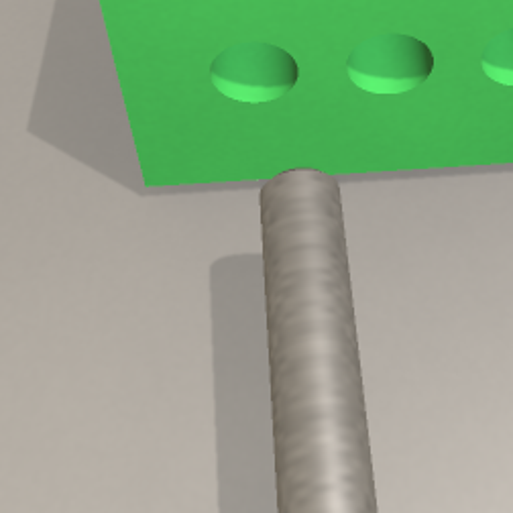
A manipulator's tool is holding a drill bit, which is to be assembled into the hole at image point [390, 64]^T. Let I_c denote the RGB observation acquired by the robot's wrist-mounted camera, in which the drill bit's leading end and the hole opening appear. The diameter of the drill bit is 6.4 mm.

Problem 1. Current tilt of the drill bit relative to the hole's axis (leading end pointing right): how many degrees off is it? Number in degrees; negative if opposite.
-3

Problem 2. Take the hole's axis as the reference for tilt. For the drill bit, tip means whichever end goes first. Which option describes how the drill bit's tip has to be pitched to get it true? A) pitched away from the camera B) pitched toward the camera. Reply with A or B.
A

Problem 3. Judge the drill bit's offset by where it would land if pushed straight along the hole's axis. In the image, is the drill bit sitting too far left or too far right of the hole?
Left

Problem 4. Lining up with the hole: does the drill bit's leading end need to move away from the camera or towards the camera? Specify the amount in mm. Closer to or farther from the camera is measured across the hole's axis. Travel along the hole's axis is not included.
Towards, 1.2 mm

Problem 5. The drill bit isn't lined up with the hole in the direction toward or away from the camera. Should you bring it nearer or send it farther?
Nearer

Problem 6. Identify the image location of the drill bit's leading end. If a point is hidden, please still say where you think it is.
[299, 186]

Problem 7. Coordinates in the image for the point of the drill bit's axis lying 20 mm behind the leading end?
[321, 440]

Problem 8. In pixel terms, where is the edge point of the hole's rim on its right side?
[433, 61]

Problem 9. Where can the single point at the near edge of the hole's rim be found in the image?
[389, 33]

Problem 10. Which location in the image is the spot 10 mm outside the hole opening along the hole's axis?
[399, 156]

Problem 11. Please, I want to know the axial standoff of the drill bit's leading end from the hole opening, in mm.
11.4 mm

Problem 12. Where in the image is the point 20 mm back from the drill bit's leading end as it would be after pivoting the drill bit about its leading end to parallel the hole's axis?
[302, 433]

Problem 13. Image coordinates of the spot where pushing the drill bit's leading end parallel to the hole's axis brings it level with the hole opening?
[297, 80]
